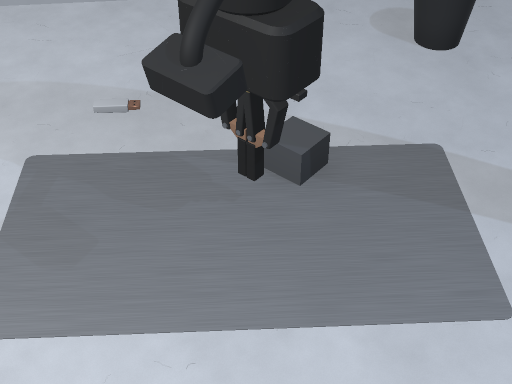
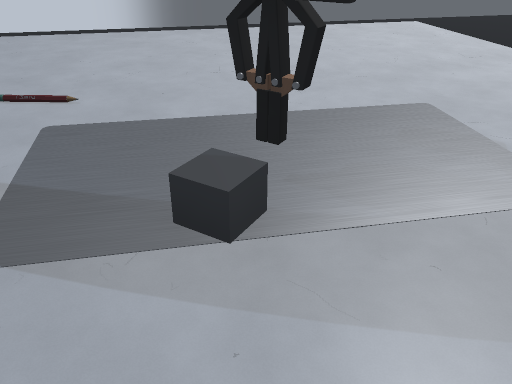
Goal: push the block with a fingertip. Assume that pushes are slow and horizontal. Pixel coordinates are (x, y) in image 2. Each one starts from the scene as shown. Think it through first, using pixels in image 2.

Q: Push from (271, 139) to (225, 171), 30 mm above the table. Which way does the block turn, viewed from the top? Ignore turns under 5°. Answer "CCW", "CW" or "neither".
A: Center of mass: (220, 192)
The line of the push goes through the center of mass.
That leaves almost no lever to turn it.
Answer: neither

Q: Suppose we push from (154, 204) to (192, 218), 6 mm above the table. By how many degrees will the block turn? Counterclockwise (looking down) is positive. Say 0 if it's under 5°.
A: Center of mass: (220, 192)
Looking along the push, its line passes 19 mm right of the center of mass.
Pushing on the right turns it counterclockwise.
Answer: 33

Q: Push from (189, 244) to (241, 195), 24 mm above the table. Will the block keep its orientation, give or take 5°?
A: Center of mass: (220, 192)
Looking along the push, its line passes 19 mm right of the center of mass.
Pushing on the right turns it counterclockwise.
Answer: No

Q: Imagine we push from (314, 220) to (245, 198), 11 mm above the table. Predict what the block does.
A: Center of mass: (220, 192)
Looking along the push, its line passes 11 mm right of the center of mass.
Pushing on the right turns it counterclockwise.
Answer: It slides, and turns counterclockwise by about 15° (seen from above).
